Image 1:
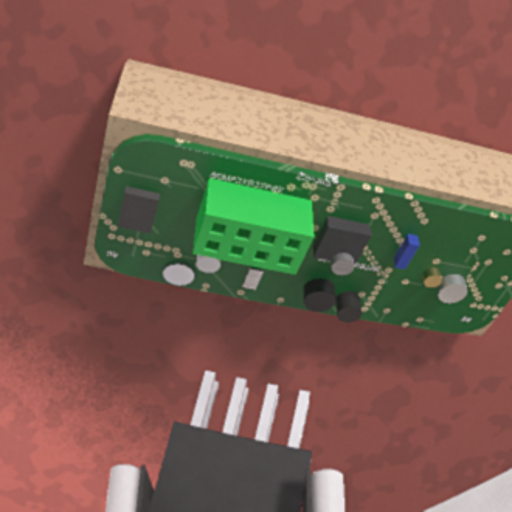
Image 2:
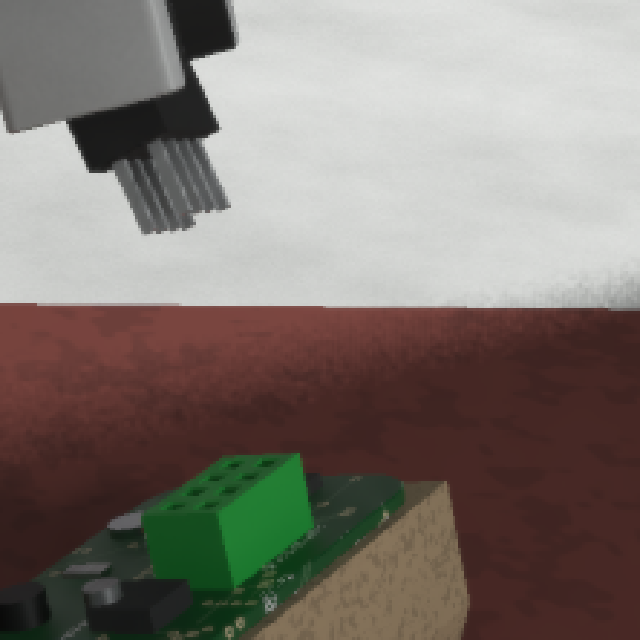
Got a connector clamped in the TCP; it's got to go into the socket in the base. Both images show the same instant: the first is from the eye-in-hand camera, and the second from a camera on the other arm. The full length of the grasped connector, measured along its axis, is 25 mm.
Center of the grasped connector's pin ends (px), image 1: (258,387)
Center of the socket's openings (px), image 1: (252,245)
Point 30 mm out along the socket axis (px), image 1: (250,371)
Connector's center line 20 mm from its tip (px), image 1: (229,506)
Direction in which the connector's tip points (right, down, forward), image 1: [0.21, -0.79, 0.58]
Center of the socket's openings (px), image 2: (220,483)
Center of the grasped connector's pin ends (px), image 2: (187,220)
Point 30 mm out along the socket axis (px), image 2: (173,264)
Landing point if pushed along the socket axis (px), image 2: (244,483)
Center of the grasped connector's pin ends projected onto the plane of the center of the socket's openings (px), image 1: (259,233)
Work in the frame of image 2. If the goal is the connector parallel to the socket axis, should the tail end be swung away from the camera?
No
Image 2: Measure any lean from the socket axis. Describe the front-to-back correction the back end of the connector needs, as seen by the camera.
Leaning toward the camera
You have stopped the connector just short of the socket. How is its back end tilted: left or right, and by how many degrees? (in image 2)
Left, 12°
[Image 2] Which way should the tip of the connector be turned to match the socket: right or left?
Left
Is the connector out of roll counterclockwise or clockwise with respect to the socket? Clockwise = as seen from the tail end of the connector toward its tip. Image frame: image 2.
Counterclockwise
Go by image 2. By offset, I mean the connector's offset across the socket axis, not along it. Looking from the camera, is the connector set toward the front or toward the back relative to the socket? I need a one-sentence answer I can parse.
It is set toward the front.
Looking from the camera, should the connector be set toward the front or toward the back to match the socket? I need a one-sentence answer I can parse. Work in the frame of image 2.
It should be set toward the back.
